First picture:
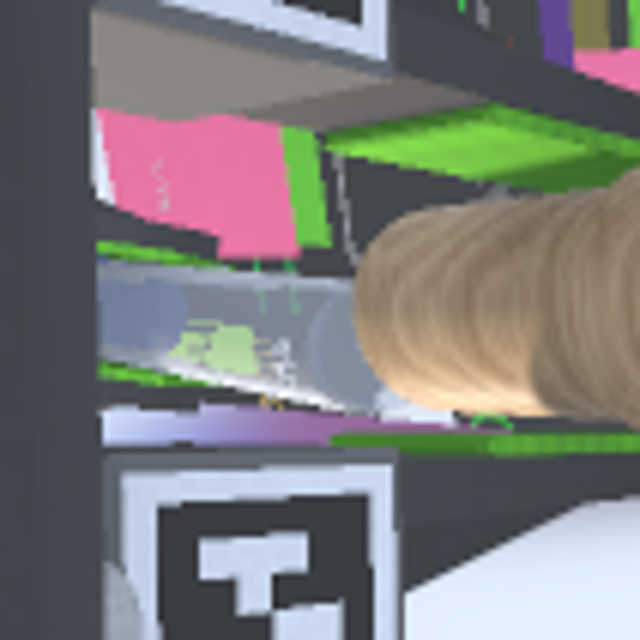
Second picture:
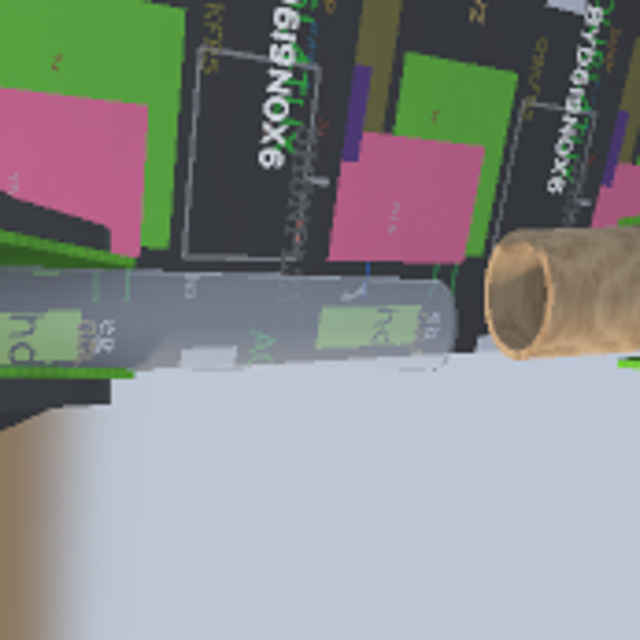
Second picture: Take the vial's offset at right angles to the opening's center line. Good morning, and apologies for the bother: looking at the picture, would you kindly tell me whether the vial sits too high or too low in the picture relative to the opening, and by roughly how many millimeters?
Too low, by 4 mm

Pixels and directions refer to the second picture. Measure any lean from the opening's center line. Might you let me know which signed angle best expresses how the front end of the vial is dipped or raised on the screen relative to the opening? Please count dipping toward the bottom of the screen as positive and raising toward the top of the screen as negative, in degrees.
+4°
